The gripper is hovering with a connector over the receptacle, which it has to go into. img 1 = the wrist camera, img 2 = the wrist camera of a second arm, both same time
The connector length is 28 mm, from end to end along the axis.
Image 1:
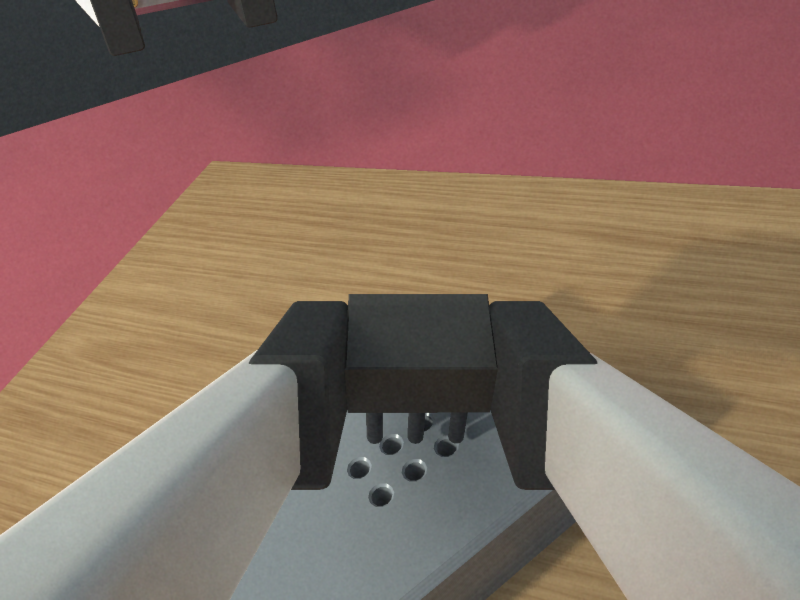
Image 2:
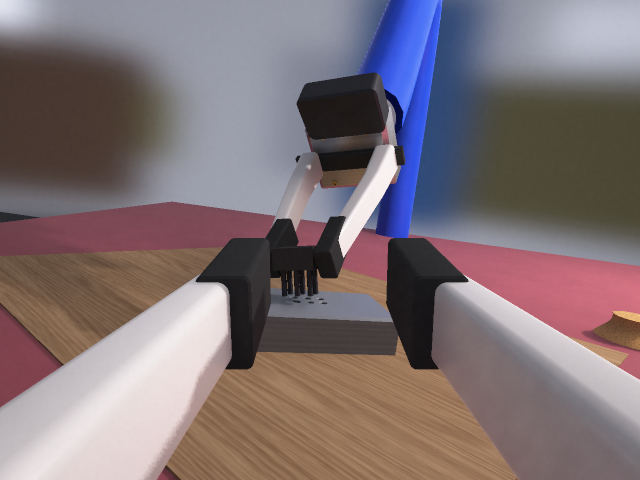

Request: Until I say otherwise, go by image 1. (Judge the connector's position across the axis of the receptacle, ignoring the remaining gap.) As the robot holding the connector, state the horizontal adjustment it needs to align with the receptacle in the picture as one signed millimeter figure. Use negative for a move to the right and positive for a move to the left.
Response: +4.7 mm

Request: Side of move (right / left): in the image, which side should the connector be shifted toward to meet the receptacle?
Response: Left

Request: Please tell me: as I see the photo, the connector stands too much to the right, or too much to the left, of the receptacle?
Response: Too much to the right

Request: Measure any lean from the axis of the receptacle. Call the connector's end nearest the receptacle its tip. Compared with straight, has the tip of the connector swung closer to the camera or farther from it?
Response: farther

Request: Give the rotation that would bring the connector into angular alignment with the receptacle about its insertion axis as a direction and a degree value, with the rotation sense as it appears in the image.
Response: anticlockwise 35 deg

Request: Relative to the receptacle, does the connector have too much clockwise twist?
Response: Yes.

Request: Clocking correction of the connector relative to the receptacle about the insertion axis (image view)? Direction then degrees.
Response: CCW 35 deg

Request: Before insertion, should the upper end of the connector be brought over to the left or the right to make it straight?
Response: left

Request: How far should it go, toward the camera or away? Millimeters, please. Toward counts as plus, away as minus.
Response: +4.9 mm

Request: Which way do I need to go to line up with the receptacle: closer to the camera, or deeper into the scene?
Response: Closer to the camera.

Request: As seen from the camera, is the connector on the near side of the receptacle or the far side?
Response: far
